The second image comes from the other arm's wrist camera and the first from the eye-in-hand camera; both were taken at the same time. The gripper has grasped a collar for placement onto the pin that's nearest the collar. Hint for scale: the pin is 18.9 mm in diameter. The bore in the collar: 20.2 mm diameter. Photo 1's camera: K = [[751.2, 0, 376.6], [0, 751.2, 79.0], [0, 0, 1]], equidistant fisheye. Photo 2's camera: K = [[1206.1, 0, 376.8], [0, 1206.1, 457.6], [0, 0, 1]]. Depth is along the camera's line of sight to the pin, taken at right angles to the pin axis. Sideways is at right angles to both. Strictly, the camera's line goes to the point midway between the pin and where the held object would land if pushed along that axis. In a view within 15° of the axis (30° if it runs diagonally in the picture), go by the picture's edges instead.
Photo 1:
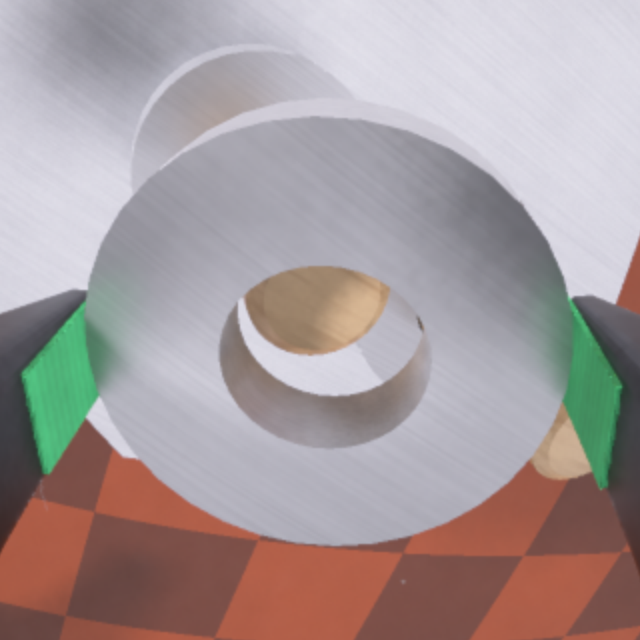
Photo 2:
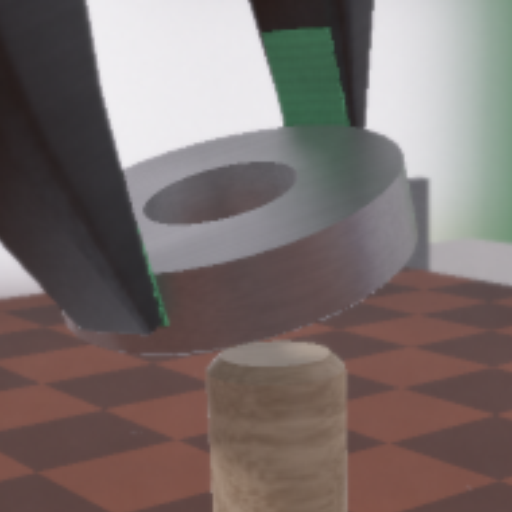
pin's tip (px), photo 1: [323, 297]
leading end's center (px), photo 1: [330, 316]
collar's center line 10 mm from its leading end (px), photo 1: [324, 360]
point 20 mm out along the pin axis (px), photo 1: [370, 381]
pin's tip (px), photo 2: [275, 353]
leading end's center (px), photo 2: [240, 267]
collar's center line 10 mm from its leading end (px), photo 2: [221, 195]
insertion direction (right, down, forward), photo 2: [0.01, 0.95, 0.31]
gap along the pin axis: 11.7 mm
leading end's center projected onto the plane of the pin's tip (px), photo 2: [244, 353]
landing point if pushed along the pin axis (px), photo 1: [306, 272]
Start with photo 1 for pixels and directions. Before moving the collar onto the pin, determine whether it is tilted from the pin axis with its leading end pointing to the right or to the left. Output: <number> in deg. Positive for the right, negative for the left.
15
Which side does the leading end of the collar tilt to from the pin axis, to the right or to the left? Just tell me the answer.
right
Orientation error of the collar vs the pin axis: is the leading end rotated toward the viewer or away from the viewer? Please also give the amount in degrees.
away, 10 degrees
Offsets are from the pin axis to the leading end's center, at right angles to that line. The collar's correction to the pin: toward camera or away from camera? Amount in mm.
Away from camera, 4.1 mm.
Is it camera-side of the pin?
Yes.
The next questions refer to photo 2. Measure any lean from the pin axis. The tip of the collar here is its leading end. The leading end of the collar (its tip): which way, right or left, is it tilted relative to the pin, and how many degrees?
Right, 12°
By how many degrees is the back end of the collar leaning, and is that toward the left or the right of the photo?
12°, toward the left.
